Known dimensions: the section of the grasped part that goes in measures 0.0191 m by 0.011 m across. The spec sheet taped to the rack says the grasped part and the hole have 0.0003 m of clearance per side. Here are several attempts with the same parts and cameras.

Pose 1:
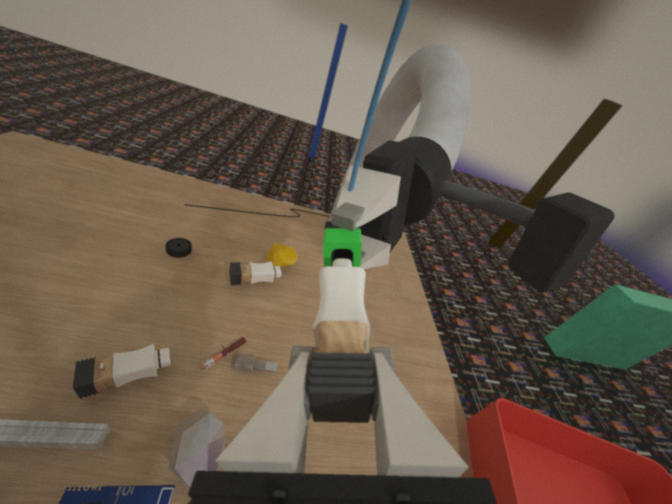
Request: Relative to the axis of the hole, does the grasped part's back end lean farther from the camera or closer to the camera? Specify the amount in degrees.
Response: 0 deg

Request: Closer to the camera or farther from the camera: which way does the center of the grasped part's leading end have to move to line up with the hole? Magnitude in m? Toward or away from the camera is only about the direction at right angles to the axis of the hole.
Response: 0.0000 m
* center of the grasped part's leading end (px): (342, 270)
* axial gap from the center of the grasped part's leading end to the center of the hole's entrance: 0.0074 m

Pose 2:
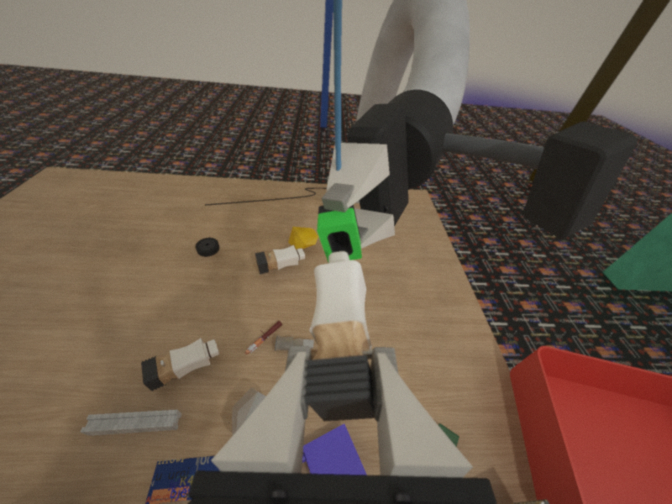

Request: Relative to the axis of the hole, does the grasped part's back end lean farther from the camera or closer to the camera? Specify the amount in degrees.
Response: 0 deg

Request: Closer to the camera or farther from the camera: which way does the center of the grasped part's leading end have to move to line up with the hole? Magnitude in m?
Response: 0.0000 m
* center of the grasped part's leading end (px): (340, 262)
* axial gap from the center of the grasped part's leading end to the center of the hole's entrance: 0.0154 m

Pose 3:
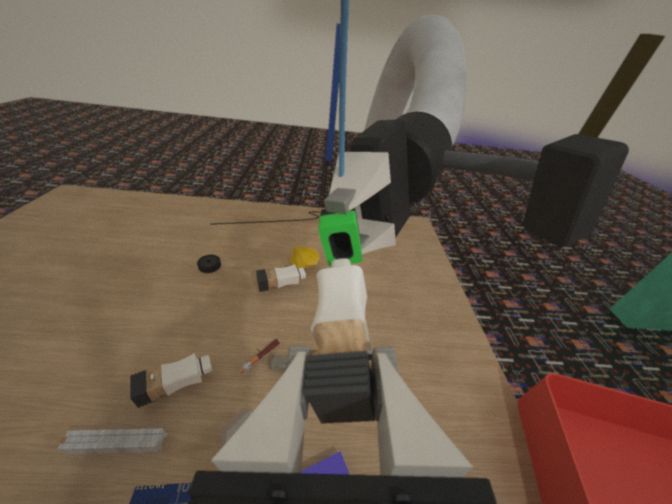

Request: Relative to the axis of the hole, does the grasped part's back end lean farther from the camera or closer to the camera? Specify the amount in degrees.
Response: 0 deg

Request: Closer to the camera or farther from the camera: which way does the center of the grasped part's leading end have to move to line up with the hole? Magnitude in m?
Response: closer, 0.0066 m
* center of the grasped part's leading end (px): (342, 270)
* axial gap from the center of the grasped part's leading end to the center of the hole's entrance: 0.0151 m

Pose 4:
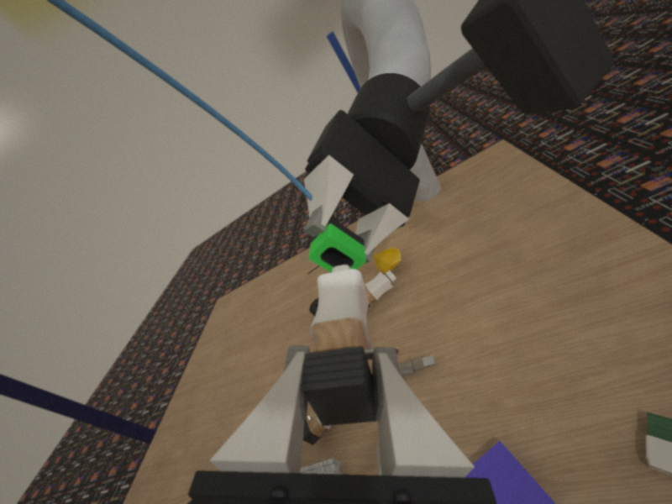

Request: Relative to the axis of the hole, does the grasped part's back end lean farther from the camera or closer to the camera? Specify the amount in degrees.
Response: closer, 5 deg

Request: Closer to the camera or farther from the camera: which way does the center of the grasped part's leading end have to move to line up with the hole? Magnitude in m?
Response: closer, 0.0018 m
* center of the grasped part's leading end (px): (343, 277)
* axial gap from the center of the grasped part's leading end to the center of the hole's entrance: 0.0143 m

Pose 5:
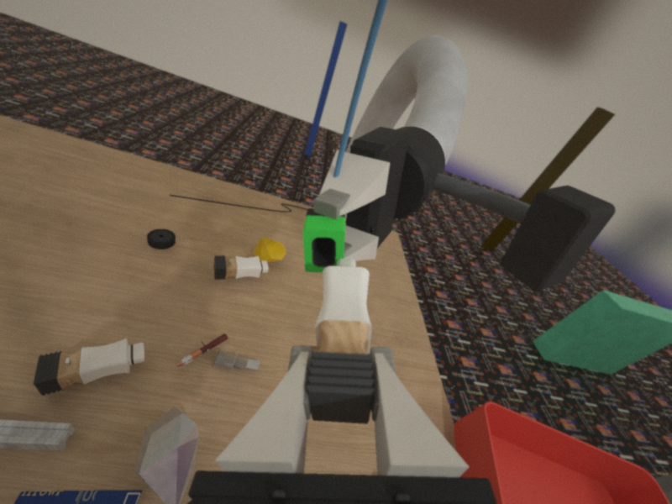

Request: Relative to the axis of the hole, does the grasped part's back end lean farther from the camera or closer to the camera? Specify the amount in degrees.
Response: 0 deg

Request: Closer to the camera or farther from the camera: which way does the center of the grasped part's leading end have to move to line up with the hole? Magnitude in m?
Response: closer, 0.0124 m
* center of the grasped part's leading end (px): (346, 270)
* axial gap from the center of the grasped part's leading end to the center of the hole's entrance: 0.0004 m

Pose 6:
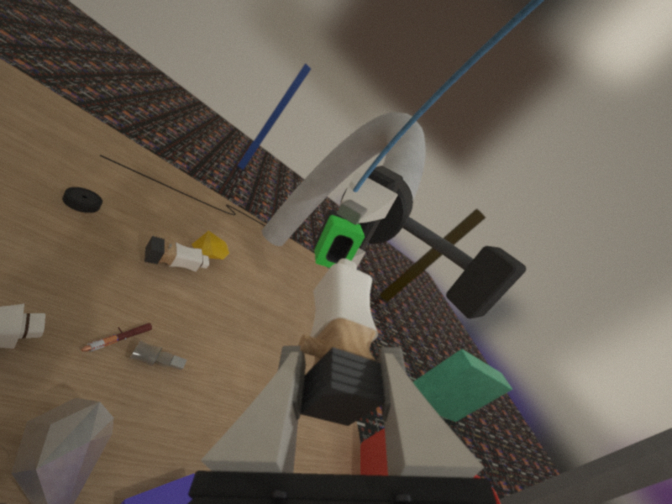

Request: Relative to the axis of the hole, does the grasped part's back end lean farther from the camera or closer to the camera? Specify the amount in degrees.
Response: farther, 4 deg

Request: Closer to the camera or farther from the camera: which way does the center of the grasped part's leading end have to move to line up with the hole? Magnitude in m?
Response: closer, 0.0018 m
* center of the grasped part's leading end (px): (342, 270)
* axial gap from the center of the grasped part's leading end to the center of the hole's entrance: 0.0199 m

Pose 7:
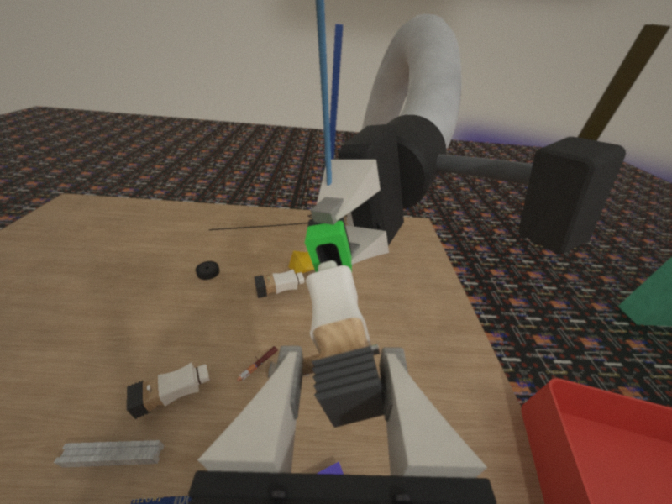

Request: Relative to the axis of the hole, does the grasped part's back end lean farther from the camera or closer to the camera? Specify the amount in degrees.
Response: closer, 2 deg

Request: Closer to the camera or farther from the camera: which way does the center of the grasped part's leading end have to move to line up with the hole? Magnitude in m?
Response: closer, 0.0057 m
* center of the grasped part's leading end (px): (329, 273)
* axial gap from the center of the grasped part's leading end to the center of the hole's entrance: 0.0078 m

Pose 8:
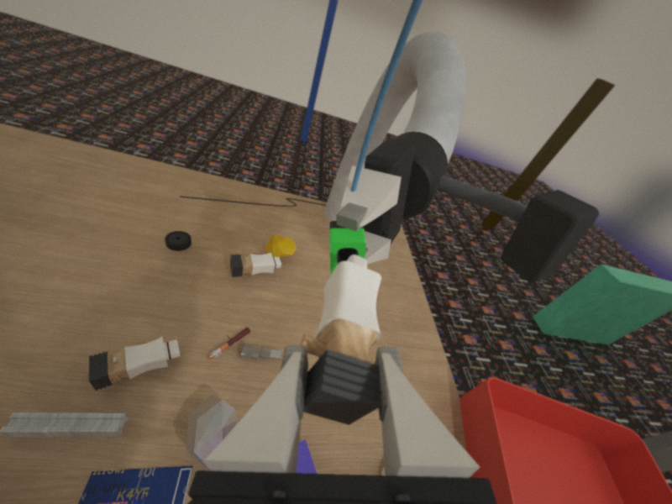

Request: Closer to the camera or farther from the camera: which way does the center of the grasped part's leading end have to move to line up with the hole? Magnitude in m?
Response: farther, 0.0103 m
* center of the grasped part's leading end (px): (353, 266)
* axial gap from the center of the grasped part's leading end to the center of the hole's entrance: 0.0165 m
